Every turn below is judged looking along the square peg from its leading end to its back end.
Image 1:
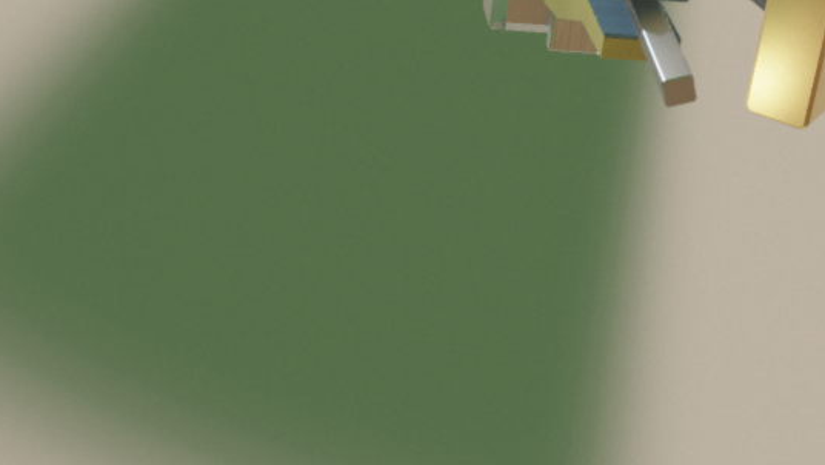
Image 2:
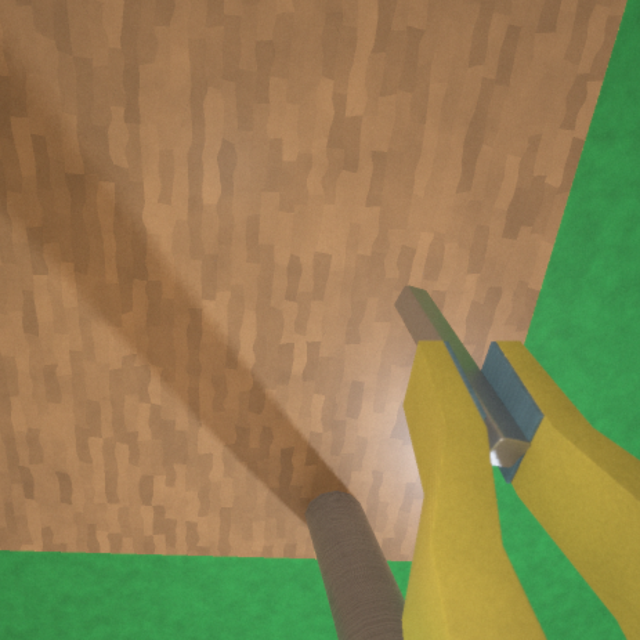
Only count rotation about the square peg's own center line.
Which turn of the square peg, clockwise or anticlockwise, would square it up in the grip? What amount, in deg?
Clockwise, 19°
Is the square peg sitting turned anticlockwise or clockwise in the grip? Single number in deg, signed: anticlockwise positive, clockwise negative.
19
